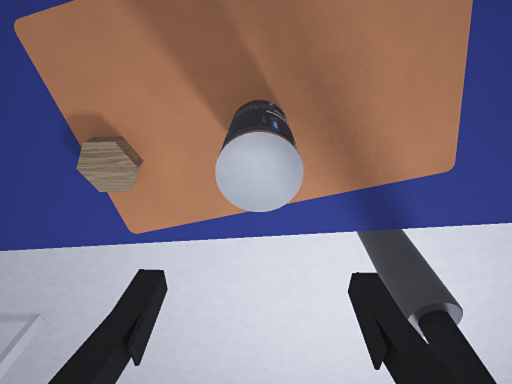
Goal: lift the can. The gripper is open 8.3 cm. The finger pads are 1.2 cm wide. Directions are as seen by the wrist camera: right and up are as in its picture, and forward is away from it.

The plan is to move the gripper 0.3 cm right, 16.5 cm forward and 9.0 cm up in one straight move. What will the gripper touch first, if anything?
Nothing

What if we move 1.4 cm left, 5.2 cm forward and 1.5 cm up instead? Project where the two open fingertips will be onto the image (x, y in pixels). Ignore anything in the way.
[171, 229] and [300, 231]

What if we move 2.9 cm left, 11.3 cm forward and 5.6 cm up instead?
[175, 173] and [271, 174]
